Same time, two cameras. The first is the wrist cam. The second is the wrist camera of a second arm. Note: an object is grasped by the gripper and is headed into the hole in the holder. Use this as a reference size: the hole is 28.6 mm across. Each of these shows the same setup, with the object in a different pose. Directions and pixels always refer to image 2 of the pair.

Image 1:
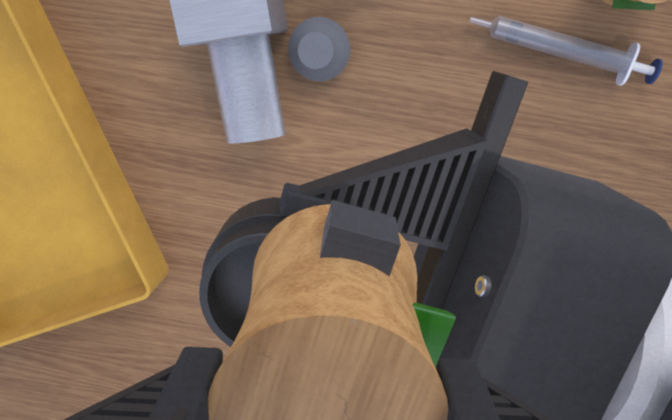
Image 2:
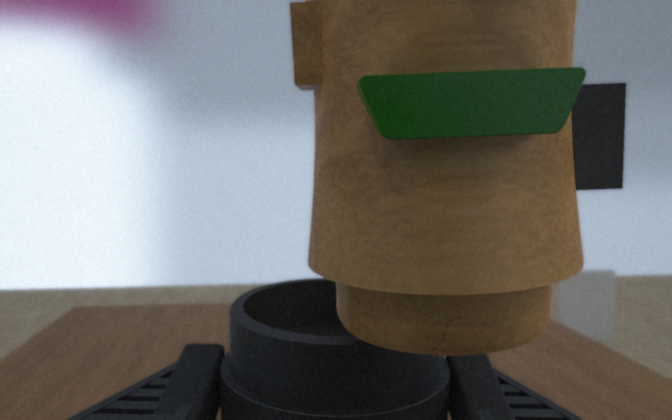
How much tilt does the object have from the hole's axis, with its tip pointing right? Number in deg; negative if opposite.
3
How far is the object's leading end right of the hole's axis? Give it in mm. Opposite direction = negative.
15.0
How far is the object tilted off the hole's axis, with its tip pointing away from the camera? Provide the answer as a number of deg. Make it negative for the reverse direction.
1
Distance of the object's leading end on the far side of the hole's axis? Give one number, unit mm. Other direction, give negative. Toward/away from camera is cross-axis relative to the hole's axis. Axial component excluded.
-11.3

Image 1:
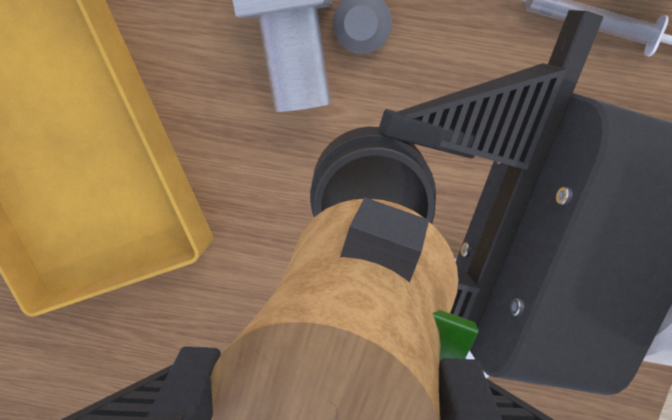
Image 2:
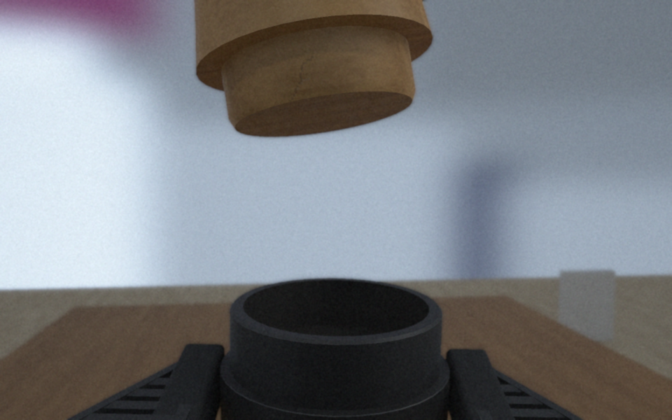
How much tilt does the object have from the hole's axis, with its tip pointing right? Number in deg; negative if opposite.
10
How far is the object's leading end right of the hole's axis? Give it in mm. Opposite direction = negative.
-2.3
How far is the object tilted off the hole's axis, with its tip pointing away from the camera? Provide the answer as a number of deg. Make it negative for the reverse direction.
-11
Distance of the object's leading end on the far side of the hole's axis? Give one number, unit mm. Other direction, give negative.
-0.5

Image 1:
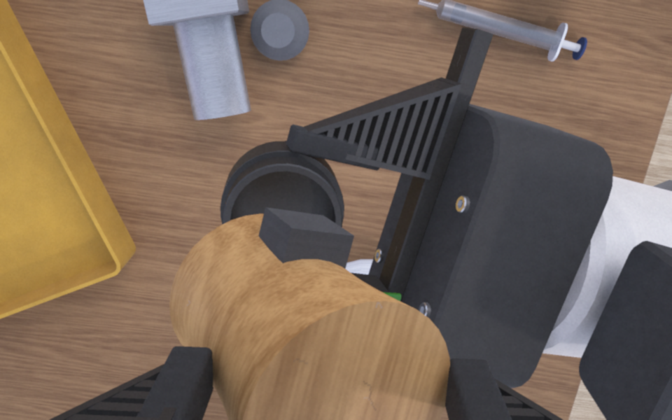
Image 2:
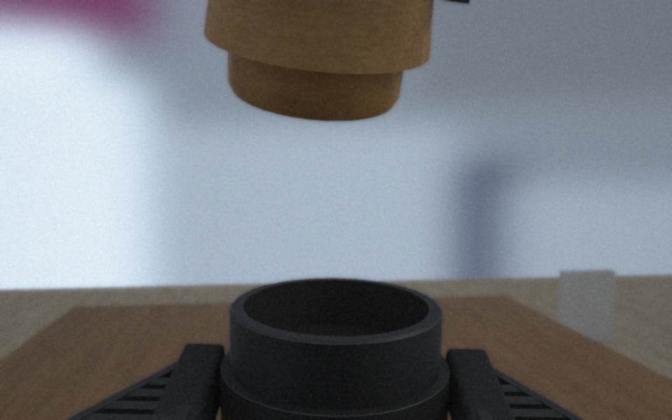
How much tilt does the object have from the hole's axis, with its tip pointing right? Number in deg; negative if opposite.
-5
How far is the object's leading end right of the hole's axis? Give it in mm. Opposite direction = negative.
-4.1
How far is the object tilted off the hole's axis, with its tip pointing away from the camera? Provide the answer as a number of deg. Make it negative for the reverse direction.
21
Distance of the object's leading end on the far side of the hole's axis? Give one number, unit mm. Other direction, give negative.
8.9
